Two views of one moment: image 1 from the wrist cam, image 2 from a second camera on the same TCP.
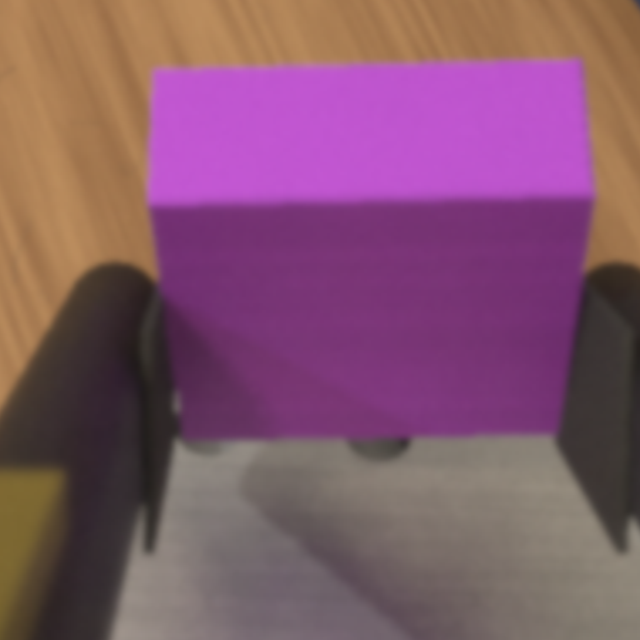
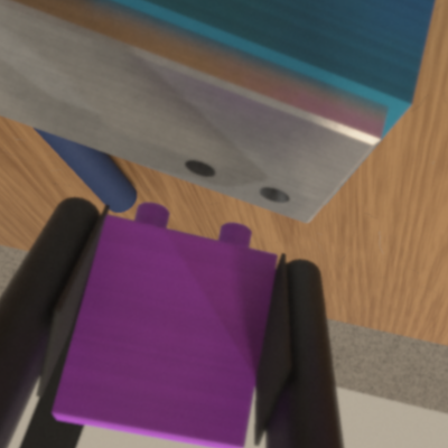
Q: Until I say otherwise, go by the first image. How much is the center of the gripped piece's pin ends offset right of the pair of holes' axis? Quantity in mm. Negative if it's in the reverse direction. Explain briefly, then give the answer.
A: Tip at (368, 409), pair of holes at (293, 428)
Gap along the axis ≈ 13.5 mm
Pushed straight in, it lands at (354, 474)
Its miss has a component of 68.5 px right
Scale that way ≈ 9.64 px/mm
Offset = 68.5 / 9.64 = 7.1 mm
So: +7.1

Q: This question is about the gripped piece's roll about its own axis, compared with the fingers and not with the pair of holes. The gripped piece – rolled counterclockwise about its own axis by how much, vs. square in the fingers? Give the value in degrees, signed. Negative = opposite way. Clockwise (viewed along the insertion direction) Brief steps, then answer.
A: Across its tip, its midline runs from (243, 412) to (493, 407)
Square in the fingers, that would run from (243, 412) to (493, 407)
So it's rolled about 0°
So: 0

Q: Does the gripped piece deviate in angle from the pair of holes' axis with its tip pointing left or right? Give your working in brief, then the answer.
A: Tip at (368, 409)
30 mm back along its center line: (368, 233)
If it were straight, that would be at (404, 236)
The difference has a component of 35.6 px left
At about 11.7 px/mm, that's 35.6 / 11.7 = 3.0 mm
Its rear end leans asin(3.0 / 30) = 6° that way, so its tip points right
So: right

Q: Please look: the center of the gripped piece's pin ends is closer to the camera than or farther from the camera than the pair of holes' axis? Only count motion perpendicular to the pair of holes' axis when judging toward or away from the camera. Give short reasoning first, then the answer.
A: The first image: tip at (368, 409), pair of holes at (293, 428)
The second image: tip at (196, 217), pair of holes at (237, 182)
Let g be the gap along the axis, d the offset away from the first image's camera, and s the offset to the right in the first image
s ≈ 7.1 mm
In the first image it looks 2.9 mm out along the axis: 0.49 g + 0.87 d - 0.03 s = 2.9
In the second image it looks 9.9 mm out along the axis: 0.91 g + 0.41 d - 0.09 s = 9.9
Solving: g = 13.4 mm, d = -3.9 mm
So: closer
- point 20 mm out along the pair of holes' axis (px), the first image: (308, 326)
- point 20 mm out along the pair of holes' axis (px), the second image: (211, 261)
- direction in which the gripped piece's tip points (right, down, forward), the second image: [0.16, -0.92, 0.36]
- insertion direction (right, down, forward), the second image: [0.25, -0.89, 0.39]
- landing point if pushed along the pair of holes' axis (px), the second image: (214, 163)

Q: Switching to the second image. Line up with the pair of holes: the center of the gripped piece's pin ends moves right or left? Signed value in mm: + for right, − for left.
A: +6.1

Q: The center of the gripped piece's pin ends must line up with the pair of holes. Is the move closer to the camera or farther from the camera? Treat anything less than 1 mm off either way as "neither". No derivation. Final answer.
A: farther

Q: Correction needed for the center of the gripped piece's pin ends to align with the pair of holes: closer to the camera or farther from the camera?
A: farther

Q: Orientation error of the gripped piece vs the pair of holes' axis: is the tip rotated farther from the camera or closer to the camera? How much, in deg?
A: closer, 1°
